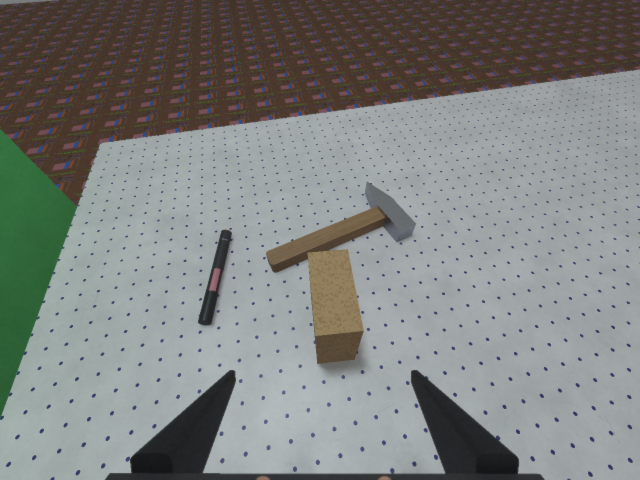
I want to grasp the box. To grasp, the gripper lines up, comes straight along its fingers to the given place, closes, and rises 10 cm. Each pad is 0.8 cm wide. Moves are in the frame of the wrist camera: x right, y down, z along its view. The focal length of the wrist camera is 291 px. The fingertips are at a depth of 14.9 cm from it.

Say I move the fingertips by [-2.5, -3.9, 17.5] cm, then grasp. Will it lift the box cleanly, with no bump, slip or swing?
No

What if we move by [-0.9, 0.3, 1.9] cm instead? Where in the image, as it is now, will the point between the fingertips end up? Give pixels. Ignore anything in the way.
[306, 365]

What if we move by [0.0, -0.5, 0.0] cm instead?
[323, 367]

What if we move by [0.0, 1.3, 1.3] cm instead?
[322, 387]

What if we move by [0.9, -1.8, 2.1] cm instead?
[338, 329]

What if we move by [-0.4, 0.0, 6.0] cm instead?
[316, 336]

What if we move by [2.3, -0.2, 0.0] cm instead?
[367, 372]

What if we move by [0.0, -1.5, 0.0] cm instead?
[323, 346]

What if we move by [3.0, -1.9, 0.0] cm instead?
[381, 338]
